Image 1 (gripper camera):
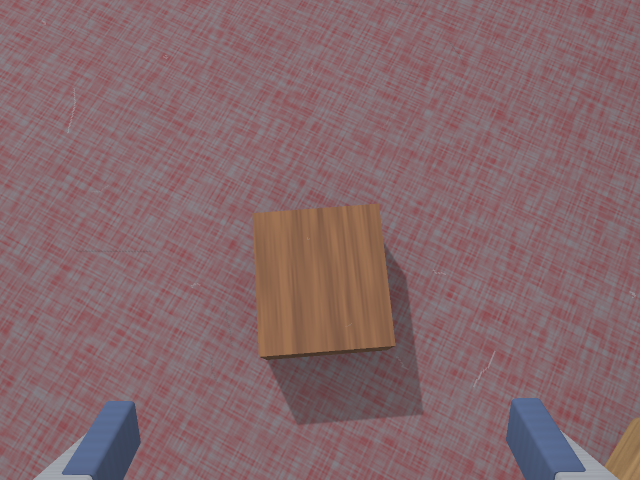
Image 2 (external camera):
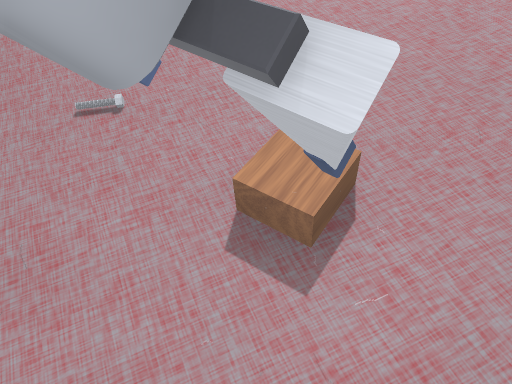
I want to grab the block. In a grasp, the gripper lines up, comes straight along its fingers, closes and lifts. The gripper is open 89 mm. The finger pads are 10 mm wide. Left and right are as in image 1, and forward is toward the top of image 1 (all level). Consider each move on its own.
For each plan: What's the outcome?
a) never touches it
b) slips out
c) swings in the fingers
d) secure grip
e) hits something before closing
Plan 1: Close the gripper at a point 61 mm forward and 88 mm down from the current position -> d
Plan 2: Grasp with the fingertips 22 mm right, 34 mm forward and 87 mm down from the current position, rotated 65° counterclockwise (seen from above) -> b
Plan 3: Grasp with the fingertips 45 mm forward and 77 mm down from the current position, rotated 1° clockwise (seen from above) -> d
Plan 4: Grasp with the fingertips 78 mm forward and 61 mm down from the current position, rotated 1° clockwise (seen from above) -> a
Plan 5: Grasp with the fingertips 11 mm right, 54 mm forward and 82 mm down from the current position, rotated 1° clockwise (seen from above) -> d
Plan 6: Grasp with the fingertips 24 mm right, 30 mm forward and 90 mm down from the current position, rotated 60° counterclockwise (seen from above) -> b
